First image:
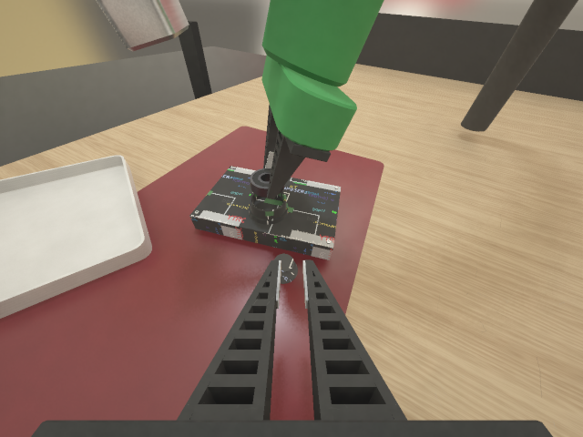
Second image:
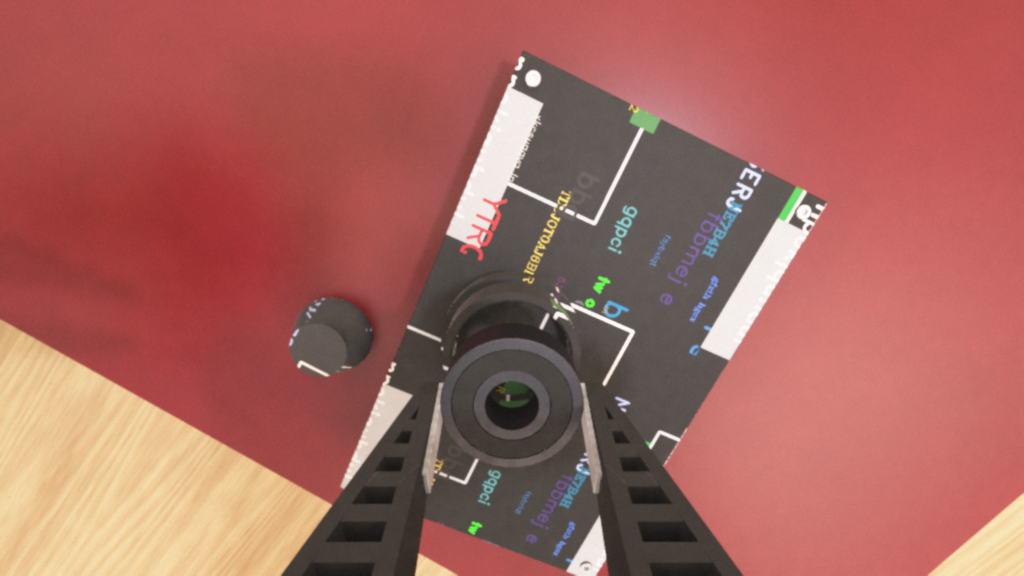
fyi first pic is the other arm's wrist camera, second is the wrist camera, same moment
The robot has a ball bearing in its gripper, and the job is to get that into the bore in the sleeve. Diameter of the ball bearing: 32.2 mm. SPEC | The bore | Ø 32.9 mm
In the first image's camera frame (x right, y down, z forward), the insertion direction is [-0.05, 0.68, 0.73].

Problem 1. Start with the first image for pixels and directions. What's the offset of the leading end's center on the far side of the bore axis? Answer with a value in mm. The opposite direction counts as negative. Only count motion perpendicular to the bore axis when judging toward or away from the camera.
0
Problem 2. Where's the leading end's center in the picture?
(267, 186)
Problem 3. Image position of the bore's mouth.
(268, 198)
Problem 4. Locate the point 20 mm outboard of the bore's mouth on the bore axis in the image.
(267, 182)
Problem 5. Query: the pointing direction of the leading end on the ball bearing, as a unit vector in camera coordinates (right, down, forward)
[-0.06, 0.68, 0.73]
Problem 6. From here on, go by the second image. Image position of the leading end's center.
(512, 385)
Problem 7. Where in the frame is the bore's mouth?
(511, 359)
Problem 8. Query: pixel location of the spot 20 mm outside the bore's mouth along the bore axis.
(511, 393)
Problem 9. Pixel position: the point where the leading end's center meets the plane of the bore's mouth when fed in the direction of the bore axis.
(512, 359)
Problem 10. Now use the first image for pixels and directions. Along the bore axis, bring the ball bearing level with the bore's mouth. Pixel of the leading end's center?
(268, 198)
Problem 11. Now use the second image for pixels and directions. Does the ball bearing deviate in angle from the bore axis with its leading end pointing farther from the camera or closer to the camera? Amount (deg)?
0°
